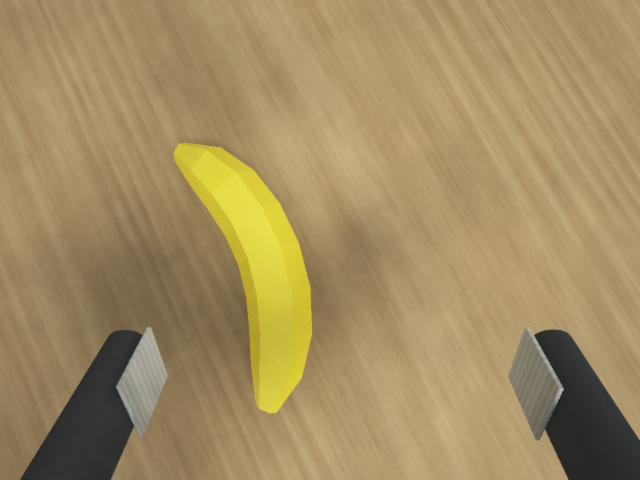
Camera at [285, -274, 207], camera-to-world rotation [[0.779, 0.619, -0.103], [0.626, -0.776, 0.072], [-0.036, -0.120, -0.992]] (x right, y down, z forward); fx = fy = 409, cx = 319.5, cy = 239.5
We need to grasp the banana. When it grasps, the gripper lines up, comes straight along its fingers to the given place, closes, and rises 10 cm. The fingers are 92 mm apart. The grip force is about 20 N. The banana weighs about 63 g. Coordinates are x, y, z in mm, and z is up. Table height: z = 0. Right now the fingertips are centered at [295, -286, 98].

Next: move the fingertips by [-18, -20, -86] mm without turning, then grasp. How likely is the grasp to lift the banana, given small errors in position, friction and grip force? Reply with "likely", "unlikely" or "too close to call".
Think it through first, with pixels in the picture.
Open fingertips: [182, 332] and [377, 332]
Their height above the table: 12 mm
Way in: clear.
The fingers overlap it by 20 mm from their tips.
Width at the pads: 28 mm
Once gripped, the pads press on it head-on.
Weight: about 63 g
Center of mass: [256, 258]
The pads can hold that.
Answer: likely

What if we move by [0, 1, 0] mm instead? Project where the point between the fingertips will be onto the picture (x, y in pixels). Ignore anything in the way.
[338, 347]

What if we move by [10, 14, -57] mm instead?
[376, 318]

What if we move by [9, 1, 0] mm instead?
[365, 370]
